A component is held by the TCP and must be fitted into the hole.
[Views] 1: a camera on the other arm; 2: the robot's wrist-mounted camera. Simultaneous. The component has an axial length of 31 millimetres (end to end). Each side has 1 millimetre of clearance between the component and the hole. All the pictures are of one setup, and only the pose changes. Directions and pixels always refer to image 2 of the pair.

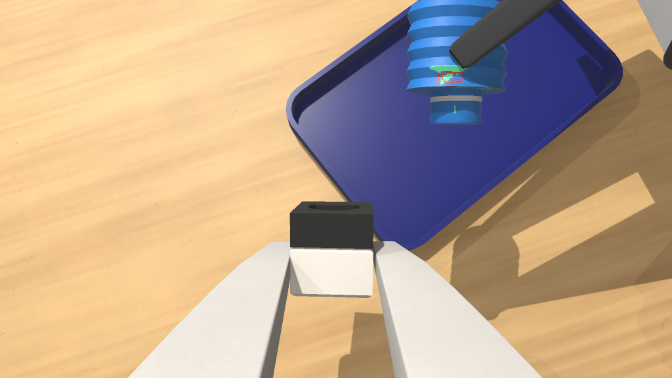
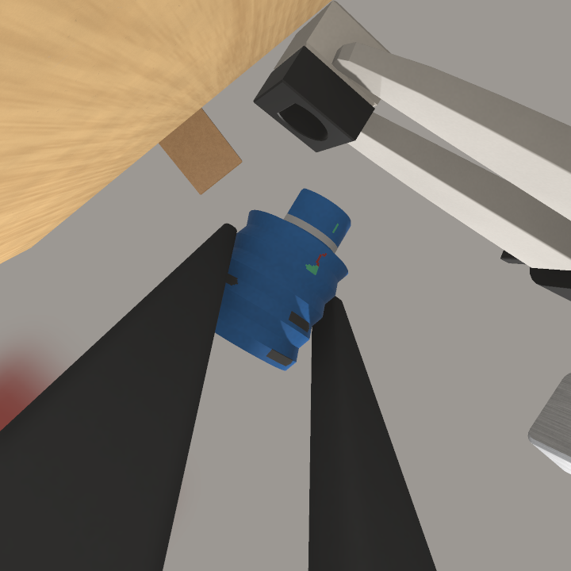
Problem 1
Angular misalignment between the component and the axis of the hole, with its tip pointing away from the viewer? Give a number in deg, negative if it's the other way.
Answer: -0.2
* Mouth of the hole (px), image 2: [300, 121]

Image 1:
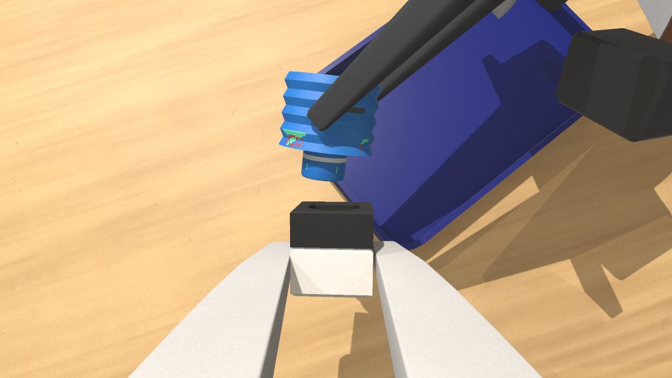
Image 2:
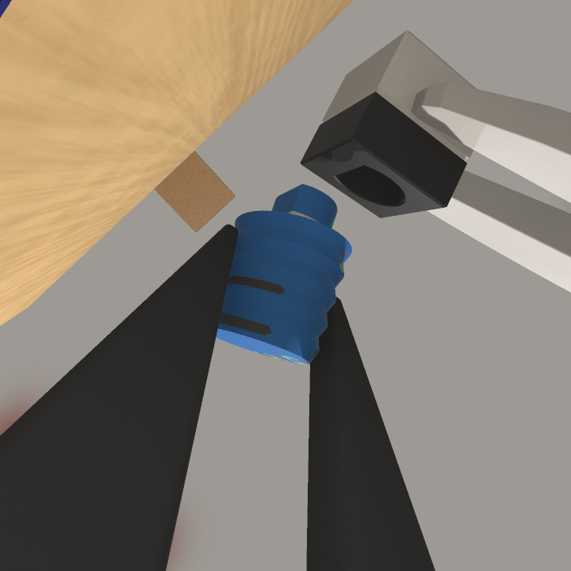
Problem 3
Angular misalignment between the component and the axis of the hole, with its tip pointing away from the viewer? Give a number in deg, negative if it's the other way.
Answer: 4.4
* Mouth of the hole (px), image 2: [367, 185]

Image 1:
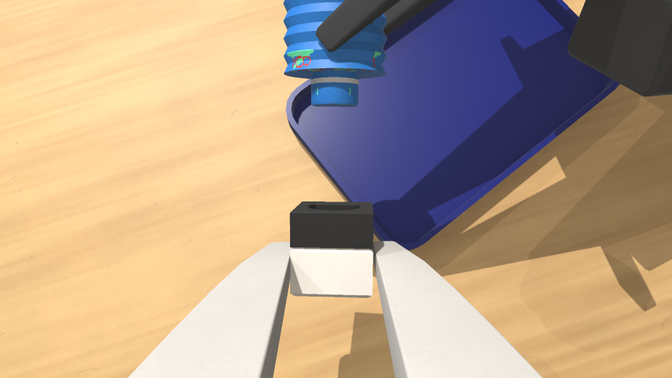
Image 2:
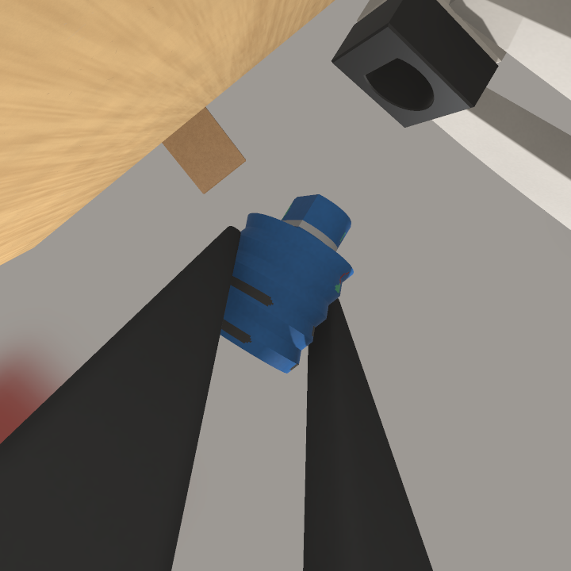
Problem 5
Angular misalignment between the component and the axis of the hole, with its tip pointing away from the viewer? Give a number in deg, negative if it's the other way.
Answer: 0.0
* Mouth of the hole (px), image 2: [397, 84]
